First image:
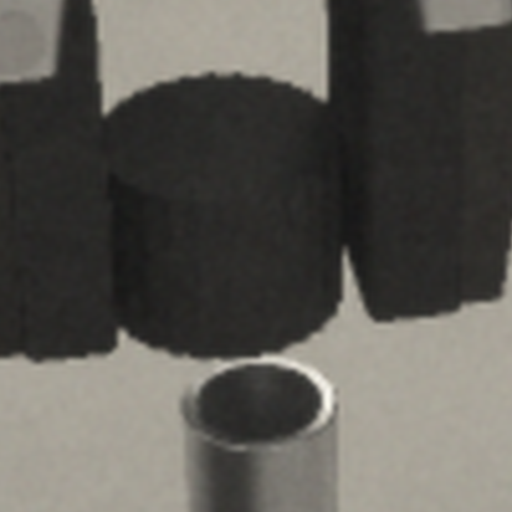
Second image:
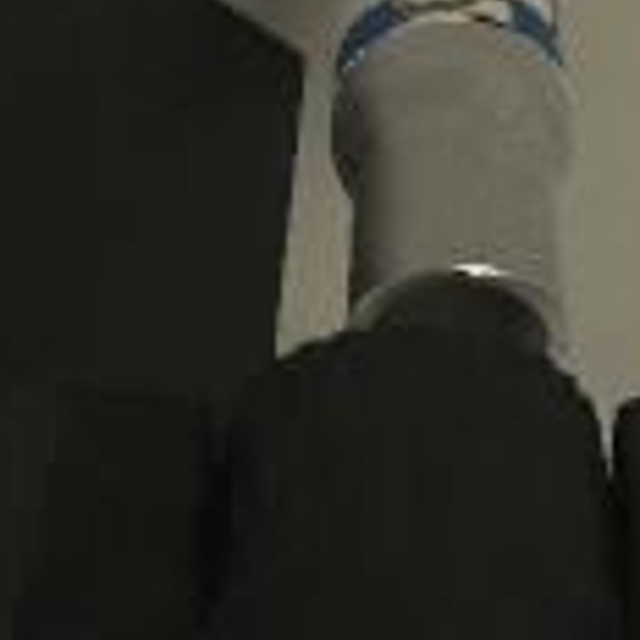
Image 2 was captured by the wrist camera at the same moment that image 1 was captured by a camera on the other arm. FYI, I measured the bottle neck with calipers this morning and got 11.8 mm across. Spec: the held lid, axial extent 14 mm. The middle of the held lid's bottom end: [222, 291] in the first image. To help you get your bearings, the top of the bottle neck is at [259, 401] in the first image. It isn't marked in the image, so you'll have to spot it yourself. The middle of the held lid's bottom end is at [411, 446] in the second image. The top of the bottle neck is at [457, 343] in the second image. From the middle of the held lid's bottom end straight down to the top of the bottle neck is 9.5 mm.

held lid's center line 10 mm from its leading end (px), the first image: [219, 178]
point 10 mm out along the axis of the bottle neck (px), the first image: [256, 294]
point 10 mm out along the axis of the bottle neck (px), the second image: [460, 472]
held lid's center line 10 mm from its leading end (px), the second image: [414, 591]
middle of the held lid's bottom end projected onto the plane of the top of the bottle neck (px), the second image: [413, 323]
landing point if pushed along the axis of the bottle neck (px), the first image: [225, 392]
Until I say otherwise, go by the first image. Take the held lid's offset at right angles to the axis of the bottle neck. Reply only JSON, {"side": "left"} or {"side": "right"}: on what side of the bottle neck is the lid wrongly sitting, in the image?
{"side": "left"}
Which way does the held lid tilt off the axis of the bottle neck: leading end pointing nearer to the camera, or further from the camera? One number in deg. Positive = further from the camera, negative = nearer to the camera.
-1.2
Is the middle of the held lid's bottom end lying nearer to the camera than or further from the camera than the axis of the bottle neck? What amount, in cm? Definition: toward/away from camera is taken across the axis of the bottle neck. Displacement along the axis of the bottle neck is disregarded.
0.13 cm further
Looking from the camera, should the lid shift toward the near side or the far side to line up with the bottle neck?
Near side
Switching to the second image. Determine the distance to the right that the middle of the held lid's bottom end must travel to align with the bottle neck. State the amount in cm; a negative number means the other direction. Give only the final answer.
0.23
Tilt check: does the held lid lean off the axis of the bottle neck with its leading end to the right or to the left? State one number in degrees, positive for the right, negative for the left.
-1.0
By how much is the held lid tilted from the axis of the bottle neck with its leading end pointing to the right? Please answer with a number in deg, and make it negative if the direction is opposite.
-1.0
